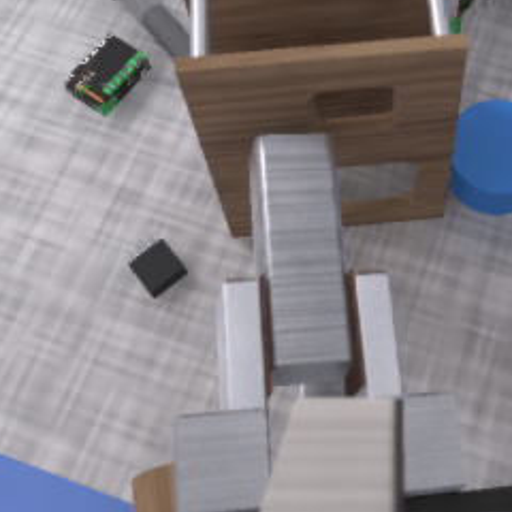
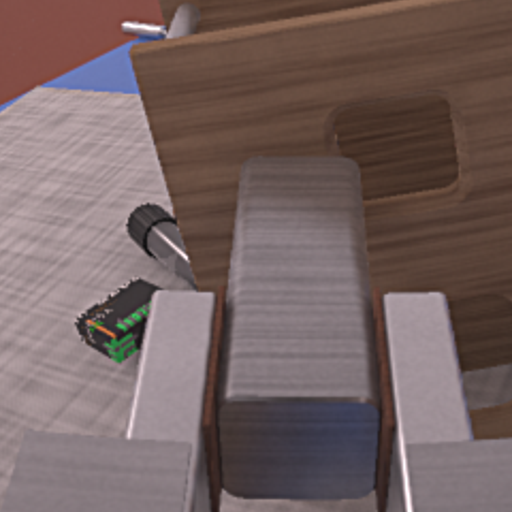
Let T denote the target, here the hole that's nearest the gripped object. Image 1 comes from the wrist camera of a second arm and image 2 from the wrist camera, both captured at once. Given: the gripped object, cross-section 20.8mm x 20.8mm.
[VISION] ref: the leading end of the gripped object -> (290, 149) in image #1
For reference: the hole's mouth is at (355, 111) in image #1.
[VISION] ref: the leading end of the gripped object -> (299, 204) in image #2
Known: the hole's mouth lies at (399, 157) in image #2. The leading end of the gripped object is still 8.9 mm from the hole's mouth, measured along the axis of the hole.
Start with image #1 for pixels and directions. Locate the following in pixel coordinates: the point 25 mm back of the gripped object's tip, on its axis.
(297, 238)
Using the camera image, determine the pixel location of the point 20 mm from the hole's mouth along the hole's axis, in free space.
(362, 178)
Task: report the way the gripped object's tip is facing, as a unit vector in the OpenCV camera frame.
[-0.13, -0.86, 0.50]
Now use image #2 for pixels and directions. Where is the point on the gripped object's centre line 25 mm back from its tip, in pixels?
(299, 292)
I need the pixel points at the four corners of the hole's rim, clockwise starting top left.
(330, 116), (449, 96), (464, 196), (350, 214)
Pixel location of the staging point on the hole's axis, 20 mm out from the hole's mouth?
(406, 216)
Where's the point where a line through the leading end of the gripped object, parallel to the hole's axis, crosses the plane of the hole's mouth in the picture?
(301, 179)
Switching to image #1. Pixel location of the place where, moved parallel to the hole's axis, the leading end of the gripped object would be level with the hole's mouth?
(288, 119)
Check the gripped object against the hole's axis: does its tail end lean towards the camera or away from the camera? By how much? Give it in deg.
2° away
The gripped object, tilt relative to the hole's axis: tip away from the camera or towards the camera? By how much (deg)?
2° towards
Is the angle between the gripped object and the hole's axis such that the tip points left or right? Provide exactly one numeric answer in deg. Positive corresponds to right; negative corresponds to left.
-1
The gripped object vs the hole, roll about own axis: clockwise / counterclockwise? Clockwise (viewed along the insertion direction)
Clockwise
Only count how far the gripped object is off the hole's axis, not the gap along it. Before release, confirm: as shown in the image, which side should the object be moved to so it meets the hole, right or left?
Right
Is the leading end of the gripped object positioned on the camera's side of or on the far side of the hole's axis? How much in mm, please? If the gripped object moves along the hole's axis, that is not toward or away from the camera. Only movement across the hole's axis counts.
1.6 mm to the far side
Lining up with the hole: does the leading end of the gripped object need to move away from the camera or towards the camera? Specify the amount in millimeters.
1.6 mm towards
